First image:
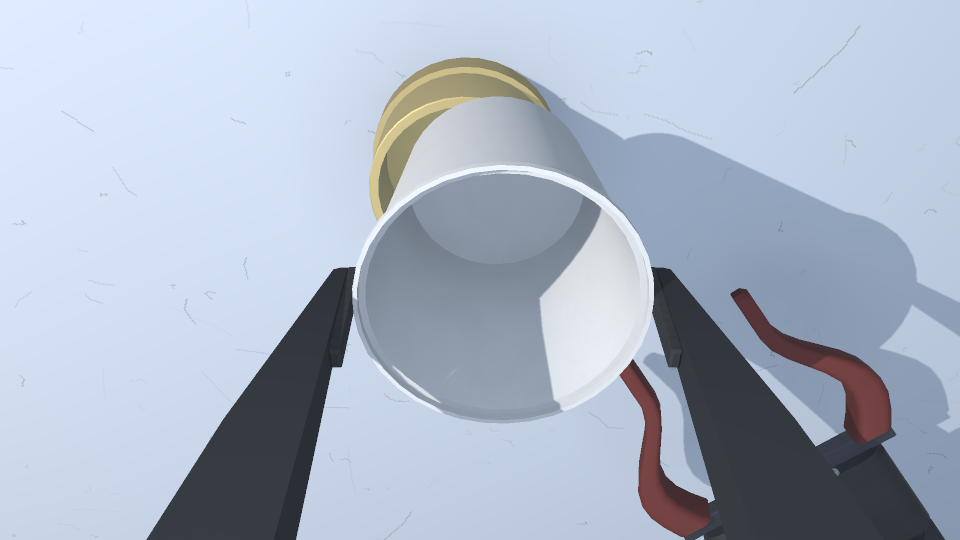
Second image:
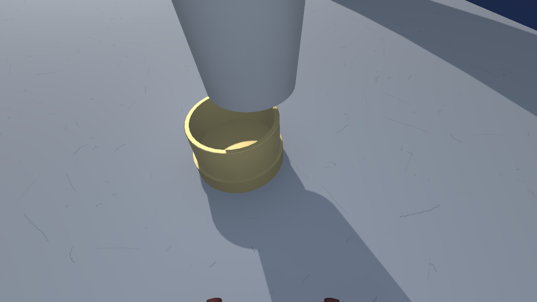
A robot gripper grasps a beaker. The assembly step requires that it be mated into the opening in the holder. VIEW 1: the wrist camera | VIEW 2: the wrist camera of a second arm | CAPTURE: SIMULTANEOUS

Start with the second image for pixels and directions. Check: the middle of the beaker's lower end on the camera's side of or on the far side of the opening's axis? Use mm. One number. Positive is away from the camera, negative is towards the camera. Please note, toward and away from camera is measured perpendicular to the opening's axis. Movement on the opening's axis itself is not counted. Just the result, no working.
+1
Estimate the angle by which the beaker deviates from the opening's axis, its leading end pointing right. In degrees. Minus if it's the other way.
0.0
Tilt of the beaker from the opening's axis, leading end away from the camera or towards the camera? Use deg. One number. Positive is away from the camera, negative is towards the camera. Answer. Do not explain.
0.0
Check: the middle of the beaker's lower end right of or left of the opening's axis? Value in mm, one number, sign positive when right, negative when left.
+15
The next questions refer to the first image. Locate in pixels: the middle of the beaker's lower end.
[496, 185]
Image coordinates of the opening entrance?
[465, 192]
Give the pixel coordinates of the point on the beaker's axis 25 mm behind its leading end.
[498, 223]
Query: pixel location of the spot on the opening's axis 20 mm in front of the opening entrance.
[464, 219]
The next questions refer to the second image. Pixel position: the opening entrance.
[232, 117]
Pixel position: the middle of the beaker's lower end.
[251, 83]
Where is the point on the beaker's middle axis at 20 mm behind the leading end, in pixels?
[246, 50]
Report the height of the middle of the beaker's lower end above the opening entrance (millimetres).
23
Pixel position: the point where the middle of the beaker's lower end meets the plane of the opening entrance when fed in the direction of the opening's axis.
[254, 112]
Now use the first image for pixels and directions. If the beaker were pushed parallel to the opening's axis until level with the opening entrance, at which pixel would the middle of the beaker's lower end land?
[495, 157]
